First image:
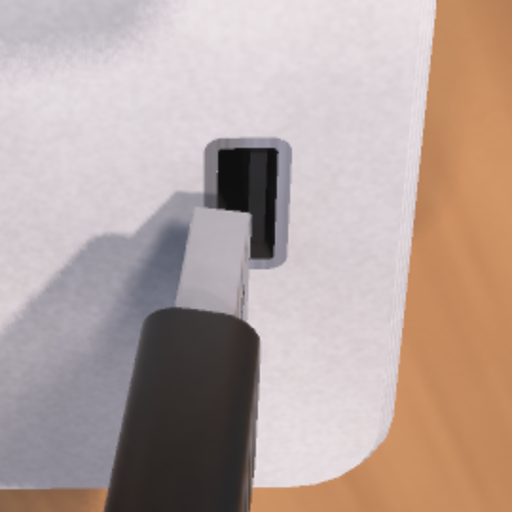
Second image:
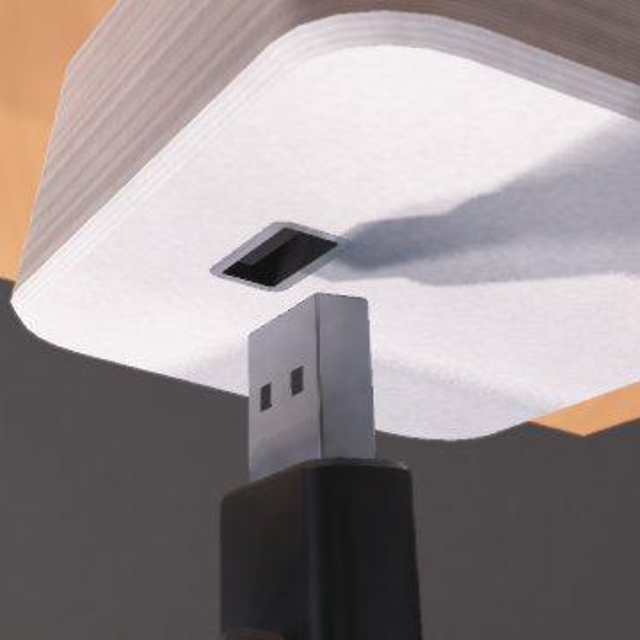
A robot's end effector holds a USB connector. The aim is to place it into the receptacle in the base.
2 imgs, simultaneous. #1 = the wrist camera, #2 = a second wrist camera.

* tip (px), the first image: [220, 263]
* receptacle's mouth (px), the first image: [246, 205]
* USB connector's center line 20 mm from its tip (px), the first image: [184, 493]
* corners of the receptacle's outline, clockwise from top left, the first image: [217, 148], [278, 147], [273, 259], [216, 259]
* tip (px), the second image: [306, 315]
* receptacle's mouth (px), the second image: [278, 258]
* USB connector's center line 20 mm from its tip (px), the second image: [315, 602]
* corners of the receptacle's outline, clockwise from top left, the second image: [220, 272], [285, 226], [340, 243], [272, 287]
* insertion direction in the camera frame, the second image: [0.11, -0.83, 0.55]
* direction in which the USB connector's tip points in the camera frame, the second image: [-0.03, -0.86, 0.50]
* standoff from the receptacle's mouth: 4.5 mm
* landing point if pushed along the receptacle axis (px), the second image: [312, 259]
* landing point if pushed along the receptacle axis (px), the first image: [218, 219]
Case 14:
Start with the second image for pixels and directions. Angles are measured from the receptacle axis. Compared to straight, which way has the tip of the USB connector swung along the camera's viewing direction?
Toward the camera
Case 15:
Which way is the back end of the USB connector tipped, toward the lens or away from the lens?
Away from the lens
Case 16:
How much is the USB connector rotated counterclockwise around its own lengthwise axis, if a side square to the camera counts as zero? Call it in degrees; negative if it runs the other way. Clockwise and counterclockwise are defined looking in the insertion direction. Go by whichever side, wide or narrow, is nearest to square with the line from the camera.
-27
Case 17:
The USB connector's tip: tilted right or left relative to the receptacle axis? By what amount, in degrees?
left, 9°
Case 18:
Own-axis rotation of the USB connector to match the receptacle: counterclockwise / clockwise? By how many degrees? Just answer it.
counterclockwise, 1°
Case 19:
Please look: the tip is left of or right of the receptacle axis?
right
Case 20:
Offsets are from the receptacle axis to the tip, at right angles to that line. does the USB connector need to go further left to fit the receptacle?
yes
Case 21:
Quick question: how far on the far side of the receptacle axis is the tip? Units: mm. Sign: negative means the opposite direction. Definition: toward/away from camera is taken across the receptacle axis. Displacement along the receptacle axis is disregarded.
-0.6
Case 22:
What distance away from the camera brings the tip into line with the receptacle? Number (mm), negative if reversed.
0.6
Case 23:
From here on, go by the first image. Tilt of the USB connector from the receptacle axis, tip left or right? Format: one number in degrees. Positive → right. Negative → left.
9
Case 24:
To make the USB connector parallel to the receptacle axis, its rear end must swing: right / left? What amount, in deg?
right, 9°
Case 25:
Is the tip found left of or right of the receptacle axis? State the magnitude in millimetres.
left, 2.3 mm
